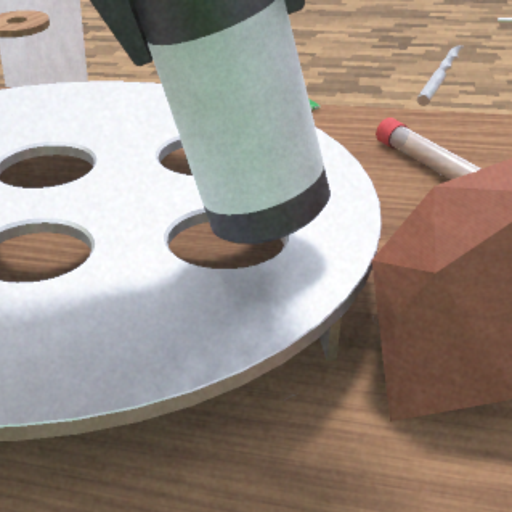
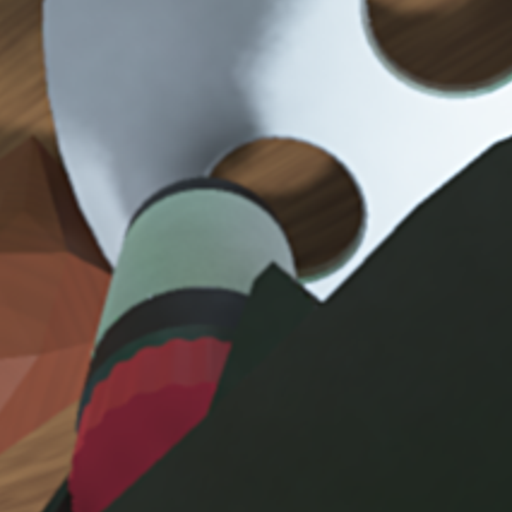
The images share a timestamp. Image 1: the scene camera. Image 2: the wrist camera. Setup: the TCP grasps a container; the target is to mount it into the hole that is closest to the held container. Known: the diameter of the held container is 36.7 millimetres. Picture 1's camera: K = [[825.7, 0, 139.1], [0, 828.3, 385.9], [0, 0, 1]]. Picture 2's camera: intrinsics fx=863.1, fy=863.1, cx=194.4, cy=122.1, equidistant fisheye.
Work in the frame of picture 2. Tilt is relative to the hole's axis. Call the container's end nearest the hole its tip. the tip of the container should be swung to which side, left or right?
right

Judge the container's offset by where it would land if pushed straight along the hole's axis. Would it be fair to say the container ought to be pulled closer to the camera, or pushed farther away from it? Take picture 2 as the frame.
pulled

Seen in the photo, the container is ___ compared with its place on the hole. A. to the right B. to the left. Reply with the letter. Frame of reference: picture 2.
B

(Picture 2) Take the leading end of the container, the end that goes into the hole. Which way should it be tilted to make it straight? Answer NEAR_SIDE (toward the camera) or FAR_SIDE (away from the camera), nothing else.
NEAR_SIDE
